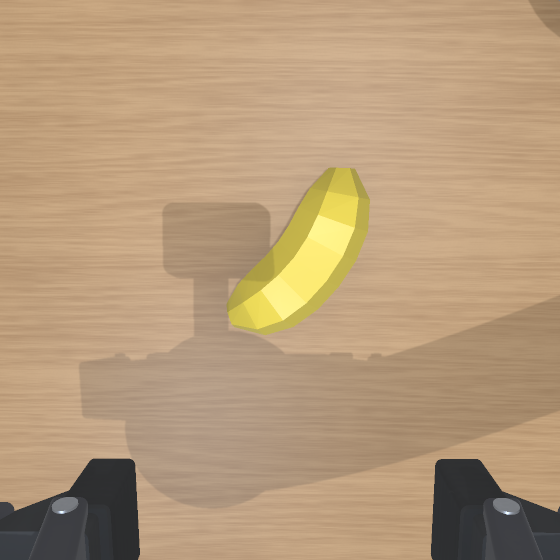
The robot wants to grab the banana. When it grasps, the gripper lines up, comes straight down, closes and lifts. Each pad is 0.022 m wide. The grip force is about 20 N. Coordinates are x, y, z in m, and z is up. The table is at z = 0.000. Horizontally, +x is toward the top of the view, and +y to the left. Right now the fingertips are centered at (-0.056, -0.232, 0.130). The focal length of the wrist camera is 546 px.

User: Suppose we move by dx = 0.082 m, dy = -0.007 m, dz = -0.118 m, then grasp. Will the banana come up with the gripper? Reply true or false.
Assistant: false

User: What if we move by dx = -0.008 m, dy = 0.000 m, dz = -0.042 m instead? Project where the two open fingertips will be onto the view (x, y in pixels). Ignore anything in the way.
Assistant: (175, 452) and (394, 452)
